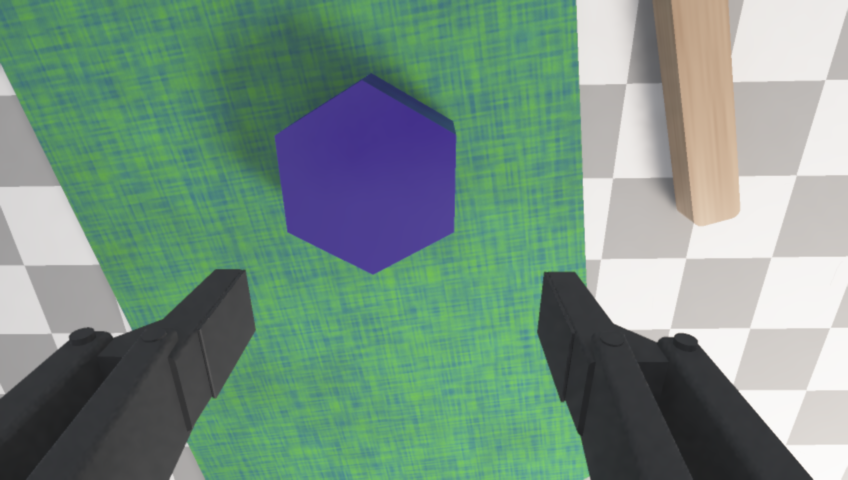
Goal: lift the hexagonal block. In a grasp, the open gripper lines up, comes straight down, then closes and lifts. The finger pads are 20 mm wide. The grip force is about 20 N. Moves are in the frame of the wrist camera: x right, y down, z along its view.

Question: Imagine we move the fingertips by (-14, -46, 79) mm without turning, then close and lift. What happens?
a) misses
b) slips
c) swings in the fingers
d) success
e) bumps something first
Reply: d

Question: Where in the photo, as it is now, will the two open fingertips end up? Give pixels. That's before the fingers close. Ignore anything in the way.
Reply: (282, 175) and (465, 176)

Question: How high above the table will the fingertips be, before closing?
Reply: 21 mm

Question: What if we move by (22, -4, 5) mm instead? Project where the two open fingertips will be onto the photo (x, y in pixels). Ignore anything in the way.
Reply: (333, 286) and (612, 288)

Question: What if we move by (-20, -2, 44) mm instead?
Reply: (241, 280) and (459, 282)

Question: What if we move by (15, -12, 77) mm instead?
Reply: (347, 252) and (532, 253)

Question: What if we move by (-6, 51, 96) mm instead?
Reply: (309, 380) and (479, 382)
